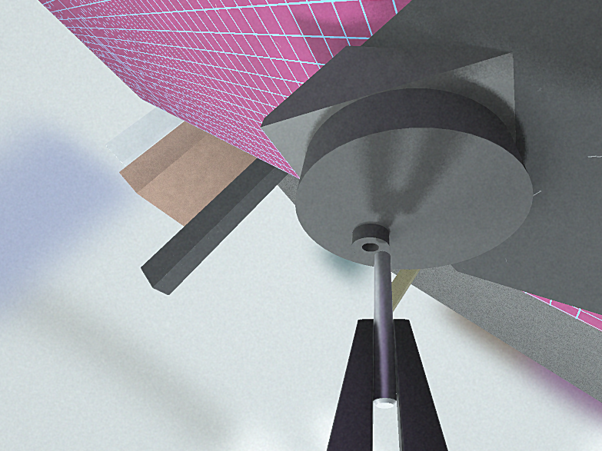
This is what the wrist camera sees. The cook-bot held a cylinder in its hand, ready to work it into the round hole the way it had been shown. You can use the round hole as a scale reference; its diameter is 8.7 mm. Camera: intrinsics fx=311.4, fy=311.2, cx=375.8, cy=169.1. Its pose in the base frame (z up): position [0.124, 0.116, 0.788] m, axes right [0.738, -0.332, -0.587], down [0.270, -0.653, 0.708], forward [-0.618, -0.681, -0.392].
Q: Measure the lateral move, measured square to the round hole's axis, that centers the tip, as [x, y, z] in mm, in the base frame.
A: [-5.9, -3.5, 4.6]
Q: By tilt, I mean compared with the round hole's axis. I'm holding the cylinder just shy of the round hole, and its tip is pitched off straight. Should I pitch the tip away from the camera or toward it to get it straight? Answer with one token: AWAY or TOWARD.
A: TOWARD
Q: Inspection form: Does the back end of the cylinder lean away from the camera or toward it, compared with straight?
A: The back end leans 8° toward the camera.
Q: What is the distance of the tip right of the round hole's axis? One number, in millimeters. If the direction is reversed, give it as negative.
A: 5.9
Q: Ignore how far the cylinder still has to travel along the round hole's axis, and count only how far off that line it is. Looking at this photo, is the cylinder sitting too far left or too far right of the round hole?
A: It's sitting too far right.
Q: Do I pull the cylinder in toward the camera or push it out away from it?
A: Push it out away from the camera, 5.8 mm.
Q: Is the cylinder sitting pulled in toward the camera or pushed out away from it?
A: Pulled in toward the camera, 5.8 mm.
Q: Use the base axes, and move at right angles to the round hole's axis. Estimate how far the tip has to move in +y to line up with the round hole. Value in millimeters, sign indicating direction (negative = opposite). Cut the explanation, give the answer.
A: -3.5
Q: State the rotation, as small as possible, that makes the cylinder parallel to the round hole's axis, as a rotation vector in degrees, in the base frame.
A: [6, -3, -5]
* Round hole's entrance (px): [370, 247]
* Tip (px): [382, 254]
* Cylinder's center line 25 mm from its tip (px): [383, 305]
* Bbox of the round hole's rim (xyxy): [361, 243, 379, 251]
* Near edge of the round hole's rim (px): [370, 242]
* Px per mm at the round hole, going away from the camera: 1.0
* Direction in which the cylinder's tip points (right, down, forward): [0.00, -0.62, 0.79]
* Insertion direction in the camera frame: [0.01, -0.72, 0.69]
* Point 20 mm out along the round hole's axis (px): [369, 286]
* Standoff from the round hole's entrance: 7.1 mm
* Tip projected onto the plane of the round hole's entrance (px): [382, 241]
